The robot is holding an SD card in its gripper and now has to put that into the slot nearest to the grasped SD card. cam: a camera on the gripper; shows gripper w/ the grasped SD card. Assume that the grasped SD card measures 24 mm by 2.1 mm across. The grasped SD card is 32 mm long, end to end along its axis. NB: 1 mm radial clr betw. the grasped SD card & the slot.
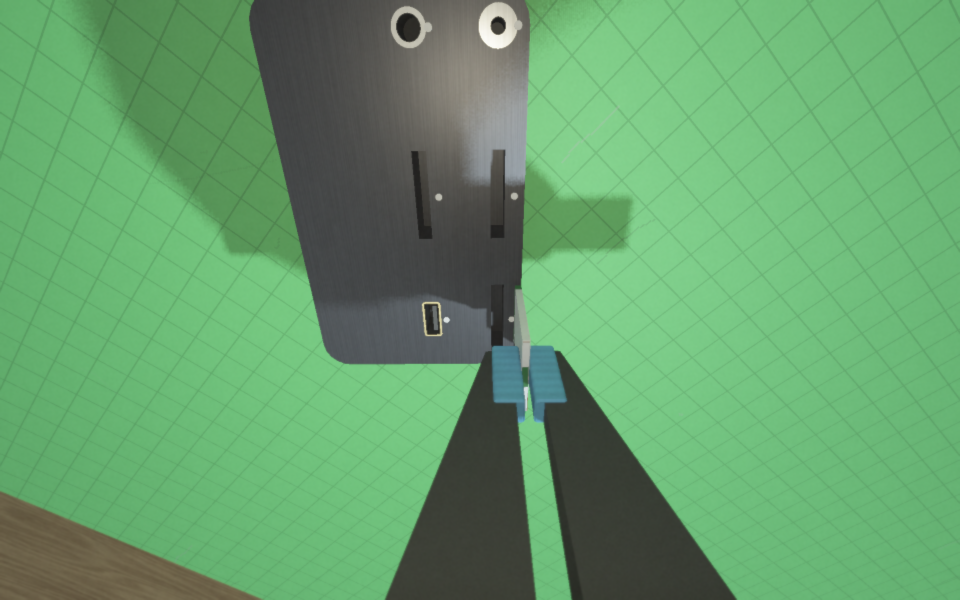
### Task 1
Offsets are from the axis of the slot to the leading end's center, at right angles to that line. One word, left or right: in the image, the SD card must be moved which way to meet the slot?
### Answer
left
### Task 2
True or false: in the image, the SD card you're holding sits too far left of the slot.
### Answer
False
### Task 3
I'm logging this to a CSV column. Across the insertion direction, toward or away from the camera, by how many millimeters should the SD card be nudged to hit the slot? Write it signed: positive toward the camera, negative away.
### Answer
-1.2
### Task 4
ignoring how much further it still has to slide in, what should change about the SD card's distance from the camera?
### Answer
make it farther
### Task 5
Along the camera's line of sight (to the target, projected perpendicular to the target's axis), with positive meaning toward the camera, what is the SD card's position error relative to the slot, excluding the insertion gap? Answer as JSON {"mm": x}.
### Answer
{"mm": 1.2}
